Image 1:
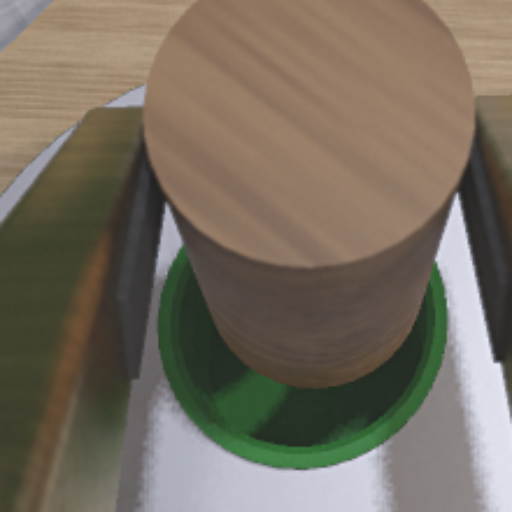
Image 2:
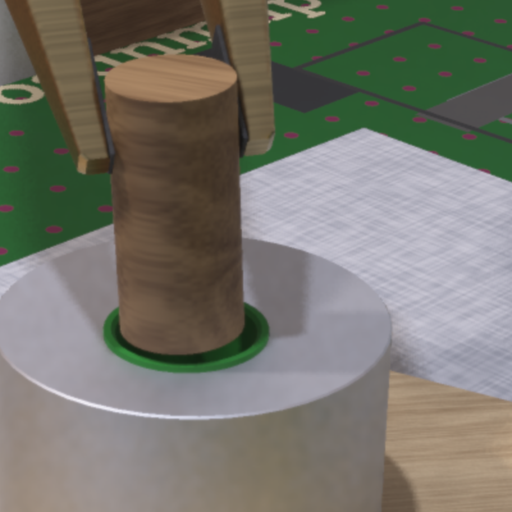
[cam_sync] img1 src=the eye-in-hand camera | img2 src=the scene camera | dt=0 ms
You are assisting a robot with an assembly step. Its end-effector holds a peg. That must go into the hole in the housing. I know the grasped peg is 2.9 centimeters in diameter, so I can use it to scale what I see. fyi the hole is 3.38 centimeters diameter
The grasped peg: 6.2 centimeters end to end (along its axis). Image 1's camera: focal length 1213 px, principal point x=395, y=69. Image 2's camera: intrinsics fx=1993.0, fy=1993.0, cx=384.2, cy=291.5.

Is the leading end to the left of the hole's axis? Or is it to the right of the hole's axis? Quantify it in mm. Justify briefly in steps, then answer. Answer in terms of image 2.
Leading end at x=182, y=324, hole at x=186, y=327
Gap along the axis ≈ 3.2 mm
Pushed straight in, it lands at x=182, y=336
Its miss has a component of 4.1 px to the left
Scale that way ≈ 4.26 px/mm
Offset = 4.1 / 4.26 = 1.0 mm
Answer: left, 1.0 mm
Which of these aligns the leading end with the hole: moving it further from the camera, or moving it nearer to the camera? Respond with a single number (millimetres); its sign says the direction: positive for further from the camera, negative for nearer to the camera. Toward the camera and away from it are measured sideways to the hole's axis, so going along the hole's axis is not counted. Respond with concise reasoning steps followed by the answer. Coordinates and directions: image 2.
Image 2: leading end at x=182, y=324, hole at x=186, y=327
Image 1: leading end at x=315, y=277, hole at x=302, y=316
Let g be the gap along the axis, d the offset away from image 2's camera, and s the offset to the right in image 2
s ≈ -1.0 mm
In image 2 it looks 0.7 mm out along the axis: 0.89 g + 0.46 d = 0.7
In image 1 it looks 4.3 mm out along the axis: 0.22 g - 0.86 d + 0.46 s = 4.3
Solving: g = 3.2 mm, d = -4.7 mm
Answer: 4.7
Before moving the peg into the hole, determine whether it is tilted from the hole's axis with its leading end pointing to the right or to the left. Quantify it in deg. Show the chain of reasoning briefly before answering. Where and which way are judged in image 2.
Leading end at x=182, y=324
50 mm back along its center line: x=173, y=126
If it were straight, that would be at x=184, y=125
The difference has a component of 10.8 px to the left
At about 4.51 px/mm, that's 10.8 / 4.51 = 2.4 mm
Its back end leans asin(2.4 / 50) = 3° that way, so its leading end points to the right
Answer: right, 3°
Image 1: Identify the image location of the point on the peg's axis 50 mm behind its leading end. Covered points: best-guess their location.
x=311, y=150
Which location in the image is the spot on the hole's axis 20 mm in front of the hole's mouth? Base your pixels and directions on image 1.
x=291, y=280
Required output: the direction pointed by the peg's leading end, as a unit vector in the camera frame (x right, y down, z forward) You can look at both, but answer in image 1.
[-0.05, 0.40, 0.91]
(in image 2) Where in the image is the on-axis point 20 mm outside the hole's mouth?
x=187, y=251
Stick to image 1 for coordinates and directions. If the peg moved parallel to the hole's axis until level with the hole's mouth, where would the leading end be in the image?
x=316, y=283
